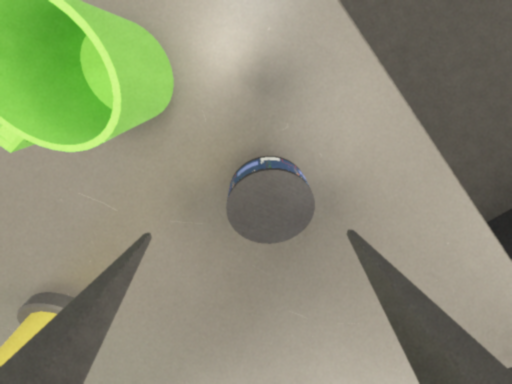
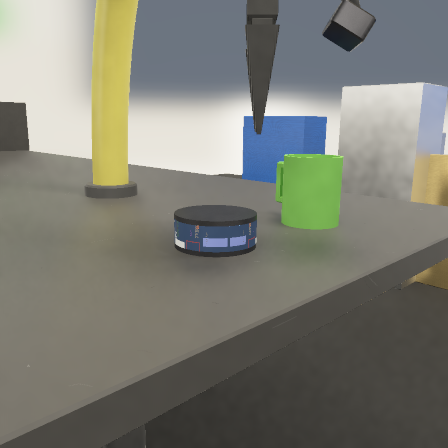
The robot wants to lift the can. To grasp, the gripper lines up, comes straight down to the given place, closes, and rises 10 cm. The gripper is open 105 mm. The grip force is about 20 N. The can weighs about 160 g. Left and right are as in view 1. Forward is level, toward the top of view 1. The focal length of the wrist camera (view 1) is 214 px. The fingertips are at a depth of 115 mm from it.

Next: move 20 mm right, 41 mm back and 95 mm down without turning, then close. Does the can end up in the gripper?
Yes.
